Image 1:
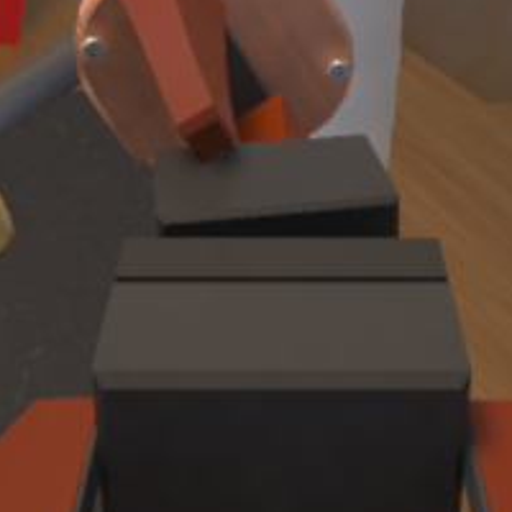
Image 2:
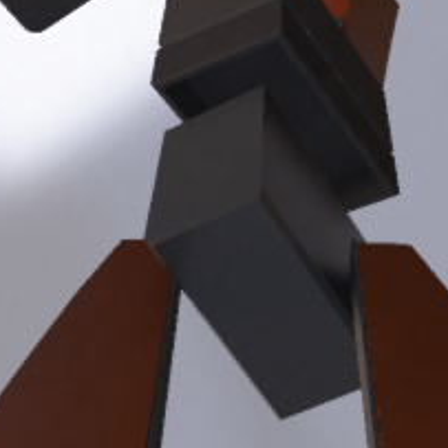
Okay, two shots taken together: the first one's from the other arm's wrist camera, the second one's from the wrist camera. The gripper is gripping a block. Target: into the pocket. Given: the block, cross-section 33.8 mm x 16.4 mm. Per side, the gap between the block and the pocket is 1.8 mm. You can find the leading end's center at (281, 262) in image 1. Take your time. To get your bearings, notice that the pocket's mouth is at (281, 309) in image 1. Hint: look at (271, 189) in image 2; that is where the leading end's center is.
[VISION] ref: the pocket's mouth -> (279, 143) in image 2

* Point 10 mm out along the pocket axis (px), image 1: (281, 261)
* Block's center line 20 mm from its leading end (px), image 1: (262, 192)
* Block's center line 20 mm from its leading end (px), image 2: (270, 303)
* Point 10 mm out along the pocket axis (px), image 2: (279, 198)
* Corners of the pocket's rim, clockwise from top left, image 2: (161, 88), (277, 40), (389, 194), (281, 231)
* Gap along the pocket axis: 7.9 mm
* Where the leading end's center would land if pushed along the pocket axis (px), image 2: (271, 146)
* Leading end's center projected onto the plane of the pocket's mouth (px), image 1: (281, 300)
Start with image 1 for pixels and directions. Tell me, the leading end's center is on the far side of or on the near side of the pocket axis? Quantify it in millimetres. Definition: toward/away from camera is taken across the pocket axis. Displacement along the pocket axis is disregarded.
Near side, 1.4 mm
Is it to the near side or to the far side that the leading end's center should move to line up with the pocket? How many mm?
Far side, 1.4 mm
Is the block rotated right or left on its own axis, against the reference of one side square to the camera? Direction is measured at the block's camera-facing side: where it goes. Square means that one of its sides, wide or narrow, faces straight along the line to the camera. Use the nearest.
Right
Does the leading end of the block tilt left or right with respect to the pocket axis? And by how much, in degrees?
Right, 9 degrees
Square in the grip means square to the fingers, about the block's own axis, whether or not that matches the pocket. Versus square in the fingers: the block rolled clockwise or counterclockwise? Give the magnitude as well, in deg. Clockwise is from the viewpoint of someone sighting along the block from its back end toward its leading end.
Counterclockwise, 30 degrees
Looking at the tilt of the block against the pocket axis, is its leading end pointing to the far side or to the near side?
Near side
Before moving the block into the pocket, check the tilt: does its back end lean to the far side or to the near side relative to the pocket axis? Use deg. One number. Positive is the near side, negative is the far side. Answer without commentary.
-5
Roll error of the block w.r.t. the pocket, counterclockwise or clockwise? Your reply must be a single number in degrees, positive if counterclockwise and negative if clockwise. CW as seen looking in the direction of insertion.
0
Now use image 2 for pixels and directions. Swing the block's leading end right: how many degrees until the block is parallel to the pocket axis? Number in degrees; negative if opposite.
0
